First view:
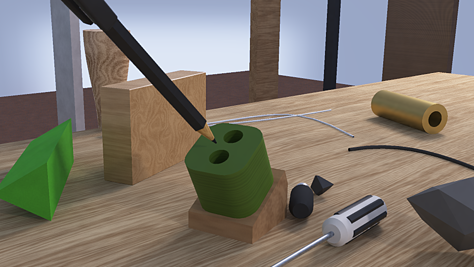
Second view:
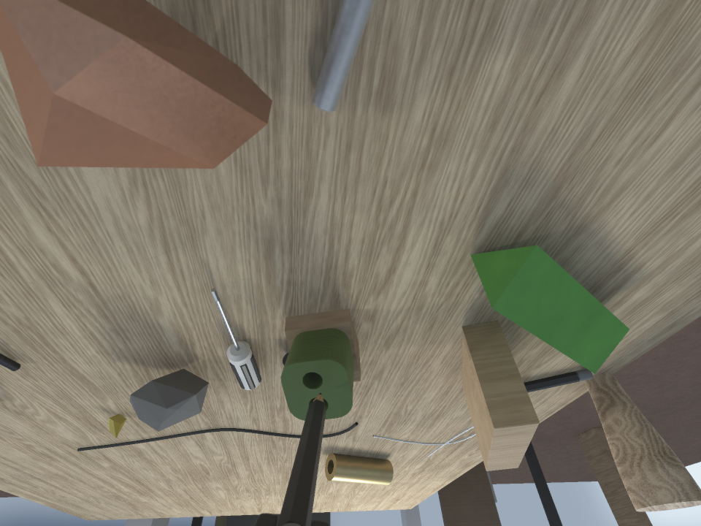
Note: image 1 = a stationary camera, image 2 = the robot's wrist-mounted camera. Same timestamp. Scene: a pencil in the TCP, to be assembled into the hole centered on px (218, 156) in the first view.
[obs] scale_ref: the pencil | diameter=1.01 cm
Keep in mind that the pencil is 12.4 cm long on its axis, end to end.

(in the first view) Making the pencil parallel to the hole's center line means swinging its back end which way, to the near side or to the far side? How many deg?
11° to the far side
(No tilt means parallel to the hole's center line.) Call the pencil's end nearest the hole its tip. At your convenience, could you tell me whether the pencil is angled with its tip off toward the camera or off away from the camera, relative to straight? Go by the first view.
Away
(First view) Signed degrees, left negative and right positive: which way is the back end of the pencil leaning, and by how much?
-16°
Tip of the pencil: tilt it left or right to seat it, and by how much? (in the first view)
Left by 16°
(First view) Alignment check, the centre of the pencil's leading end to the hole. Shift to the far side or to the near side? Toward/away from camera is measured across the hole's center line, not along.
Near side
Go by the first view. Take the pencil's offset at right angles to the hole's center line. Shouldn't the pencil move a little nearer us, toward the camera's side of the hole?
Yes
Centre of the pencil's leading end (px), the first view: (216, 143)
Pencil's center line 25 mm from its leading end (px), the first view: (196, 120)
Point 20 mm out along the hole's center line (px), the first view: (210, 131)
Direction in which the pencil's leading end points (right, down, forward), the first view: [0.44, 0.53, 0.73]
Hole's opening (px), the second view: (312, 380)
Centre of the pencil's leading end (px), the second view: (320, 393)
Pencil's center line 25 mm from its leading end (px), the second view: (317, 410)
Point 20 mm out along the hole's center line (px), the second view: (307, 403)
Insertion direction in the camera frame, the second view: [0.04, -0.32, 0.95]
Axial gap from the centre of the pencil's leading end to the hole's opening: 4.6 mm
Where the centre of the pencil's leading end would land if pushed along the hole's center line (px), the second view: (321, 388)
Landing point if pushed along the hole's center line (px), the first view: (218, 148)
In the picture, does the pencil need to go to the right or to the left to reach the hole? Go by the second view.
It needs to go to the left.
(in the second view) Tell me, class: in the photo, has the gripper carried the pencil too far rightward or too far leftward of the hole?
It has carried it too far rightward.
